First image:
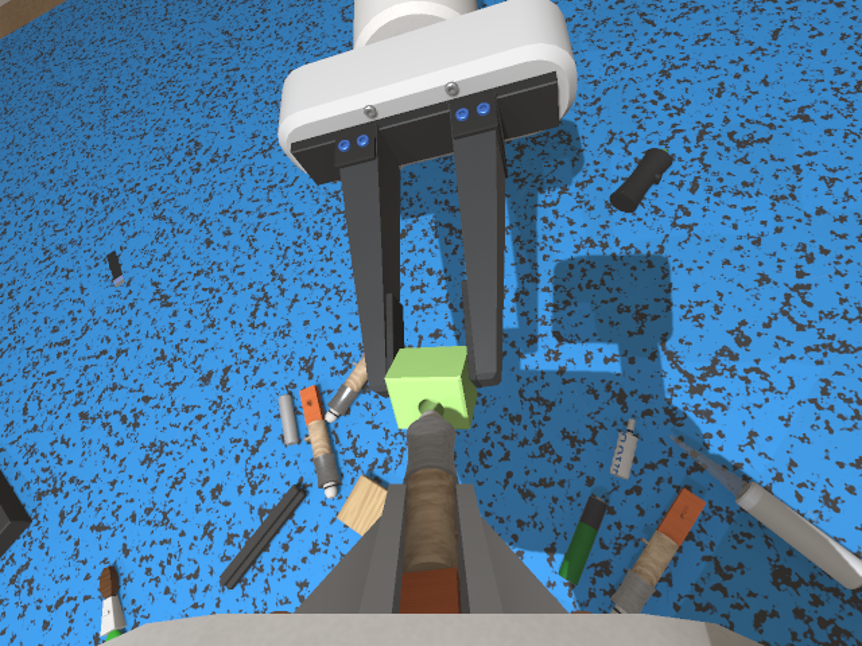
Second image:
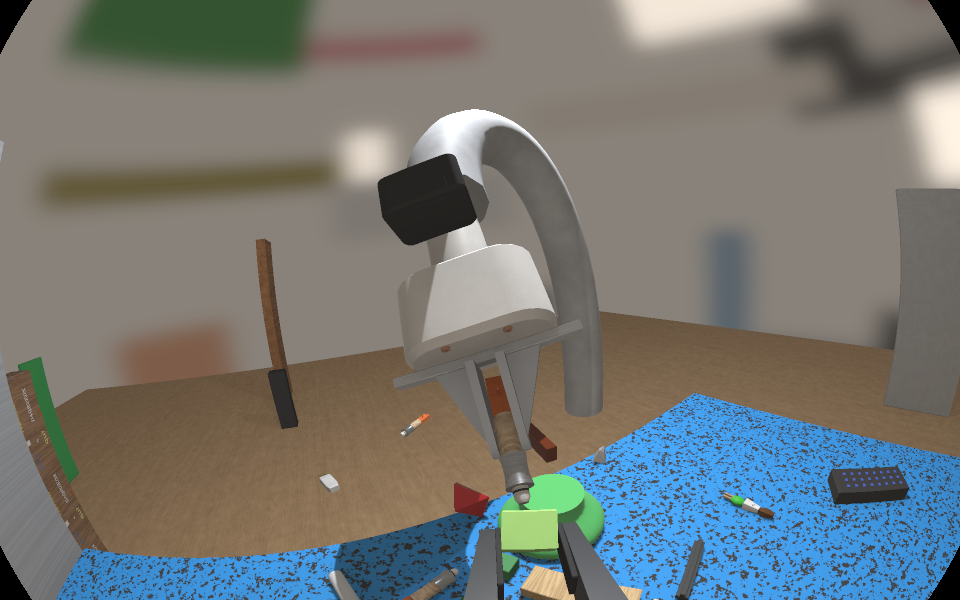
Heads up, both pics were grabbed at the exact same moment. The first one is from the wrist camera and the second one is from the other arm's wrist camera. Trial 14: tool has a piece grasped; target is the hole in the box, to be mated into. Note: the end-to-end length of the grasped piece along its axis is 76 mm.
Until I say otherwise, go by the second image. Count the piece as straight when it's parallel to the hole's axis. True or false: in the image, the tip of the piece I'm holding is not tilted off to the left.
True

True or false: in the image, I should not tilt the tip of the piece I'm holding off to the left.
False

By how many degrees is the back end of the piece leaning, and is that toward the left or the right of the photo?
12°, toward the left.

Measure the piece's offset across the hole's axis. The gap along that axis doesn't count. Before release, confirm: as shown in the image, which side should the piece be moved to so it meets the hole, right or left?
Right

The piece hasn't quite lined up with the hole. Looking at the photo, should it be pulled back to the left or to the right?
It should be pulled back to the right.

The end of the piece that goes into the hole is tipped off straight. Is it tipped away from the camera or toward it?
toward

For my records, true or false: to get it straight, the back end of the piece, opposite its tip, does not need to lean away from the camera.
True

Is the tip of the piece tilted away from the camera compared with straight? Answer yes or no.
no

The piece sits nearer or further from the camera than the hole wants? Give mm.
Nearer, 1.8 mm.
